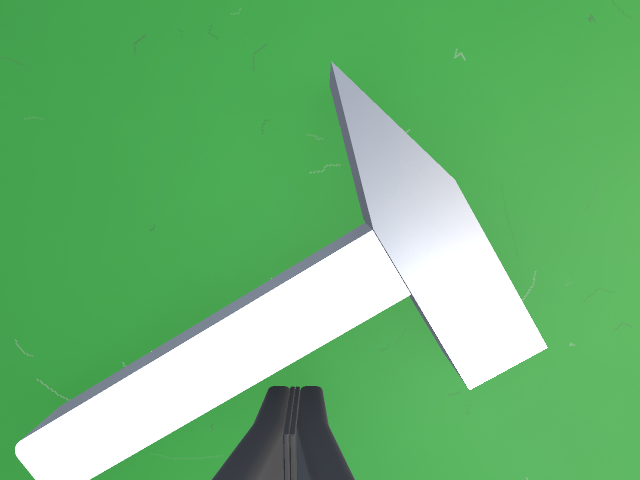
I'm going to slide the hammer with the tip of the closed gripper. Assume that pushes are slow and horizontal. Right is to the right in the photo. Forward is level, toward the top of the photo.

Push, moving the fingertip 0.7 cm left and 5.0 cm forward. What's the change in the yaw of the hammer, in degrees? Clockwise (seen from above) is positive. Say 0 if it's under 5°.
34

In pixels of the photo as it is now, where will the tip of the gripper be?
(273, 283)

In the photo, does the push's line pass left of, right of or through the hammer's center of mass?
Left of it

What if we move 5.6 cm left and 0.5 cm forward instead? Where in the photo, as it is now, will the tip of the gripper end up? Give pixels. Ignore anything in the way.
(143, 403)

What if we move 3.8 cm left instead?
(192, 415)
